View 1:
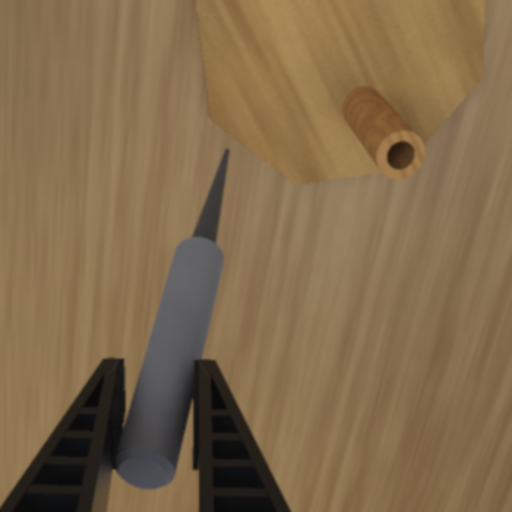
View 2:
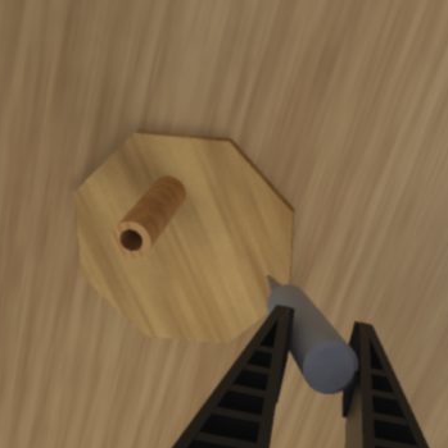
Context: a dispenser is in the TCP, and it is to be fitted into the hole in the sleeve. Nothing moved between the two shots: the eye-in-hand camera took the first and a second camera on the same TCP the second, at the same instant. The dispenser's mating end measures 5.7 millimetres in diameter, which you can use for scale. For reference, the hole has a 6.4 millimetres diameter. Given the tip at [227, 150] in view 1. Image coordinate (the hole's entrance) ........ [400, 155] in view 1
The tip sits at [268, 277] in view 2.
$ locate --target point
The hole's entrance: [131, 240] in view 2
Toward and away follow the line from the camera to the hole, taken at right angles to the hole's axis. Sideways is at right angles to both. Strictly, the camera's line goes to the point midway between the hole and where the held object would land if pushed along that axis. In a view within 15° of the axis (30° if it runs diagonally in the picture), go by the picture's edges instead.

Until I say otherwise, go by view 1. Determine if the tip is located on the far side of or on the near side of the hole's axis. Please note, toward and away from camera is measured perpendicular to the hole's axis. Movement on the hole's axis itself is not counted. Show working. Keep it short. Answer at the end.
View 1: tip at [227, 150], hole at [400, 155]
View 2: tip at [268, 277], hole at [131, 240]
Let g be the gap along the axis, d the offset away from view 1's camera, and s the offset to the right in view 1
s ≈ -32.9 mm
In view 1 it looks -25.7 mm out along the axis: 0.37 g + 0.91 d + 0.19 s = -25.7
In view 2 it looks -15.7 mm out along the axis: 0.45 g - 0.45 d + 0.77 s = -15.7
Solving: g = 0.0 mm, d = -21.4 mm
Answer: Near side
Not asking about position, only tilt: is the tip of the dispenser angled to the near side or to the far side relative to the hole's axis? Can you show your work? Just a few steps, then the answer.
Tip at [227, 150]
50 mm back along its center line: [189, 294]
If it were straight, that would be at [246, 230]
The difference has a component of 33.4 px to the far side
At about 5.16 px/mm, that's 33.4 / 5.16 = 6.5 mm
Its back end leans asin(6.5 / 50) = 7° that way, so its tip points to the near side
Answer: Near side
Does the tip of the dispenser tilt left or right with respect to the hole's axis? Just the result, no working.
Right
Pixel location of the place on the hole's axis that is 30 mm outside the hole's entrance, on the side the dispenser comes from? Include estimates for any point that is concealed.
[435, 199]
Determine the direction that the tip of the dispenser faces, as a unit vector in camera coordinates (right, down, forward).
[0.17, -0.75, 0.64]
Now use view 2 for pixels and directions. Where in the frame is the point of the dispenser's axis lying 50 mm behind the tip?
[294, 314]
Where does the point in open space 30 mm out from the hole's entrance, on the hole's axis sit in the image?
[97, 283]
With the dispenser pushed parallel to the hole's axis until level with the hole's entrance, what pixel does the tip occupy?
[268, 276]
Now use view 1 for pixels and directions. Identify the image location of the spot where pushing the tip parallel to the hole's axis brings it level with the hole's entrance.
[227, 150]
